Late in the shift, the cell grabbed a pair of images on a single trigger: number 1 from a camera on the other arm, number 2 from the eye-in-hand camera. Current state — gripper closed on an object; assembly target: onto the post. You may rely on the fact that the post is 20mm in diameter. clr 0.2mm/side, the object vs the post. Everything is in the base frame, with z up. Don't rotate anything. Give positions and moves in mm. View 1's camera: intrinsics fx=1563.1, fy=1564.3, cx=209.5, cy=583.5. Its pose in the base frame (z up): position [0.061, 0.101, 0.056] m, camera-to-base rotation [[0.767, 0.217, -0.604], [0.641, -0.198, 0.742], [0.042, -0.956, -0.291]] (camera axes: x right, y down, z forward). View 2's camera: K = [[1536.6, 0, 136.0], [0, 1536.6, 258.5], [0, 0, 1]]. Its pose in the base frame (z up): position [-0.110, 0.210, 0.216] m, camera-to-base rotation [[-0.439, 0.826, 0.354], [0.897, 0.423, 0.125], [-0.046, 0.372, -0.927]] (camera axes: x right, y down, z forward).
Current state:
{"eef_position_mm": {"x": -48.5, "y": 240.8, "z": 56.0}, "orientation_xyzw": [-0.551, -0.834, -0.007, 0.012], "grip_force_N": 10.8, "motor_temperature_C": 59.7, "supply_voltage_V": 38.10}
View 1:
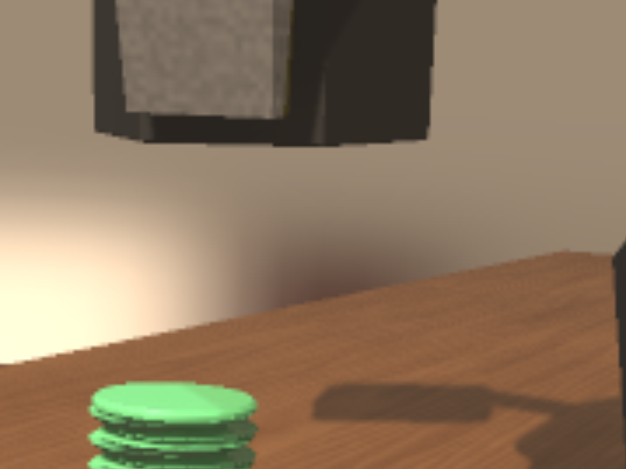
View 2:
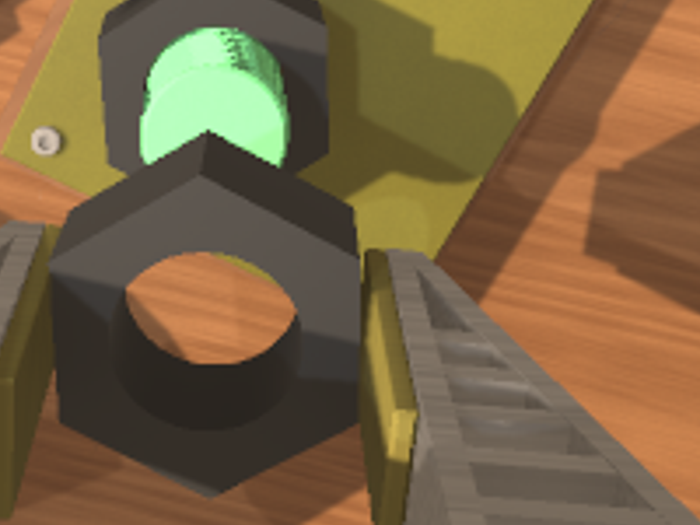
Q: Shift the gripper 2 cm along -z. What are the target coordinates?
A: {"x": -48.5, "y": 240.8, "z": 36.0}

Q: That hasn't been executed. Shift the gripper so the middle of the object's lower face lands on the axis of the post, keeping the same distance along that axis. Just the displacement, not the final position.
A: {"x": -7.5, "y": -3.6, "z": 0.0}

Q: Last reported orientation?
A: [-0.551, -0.834, -0.007, 0.012]
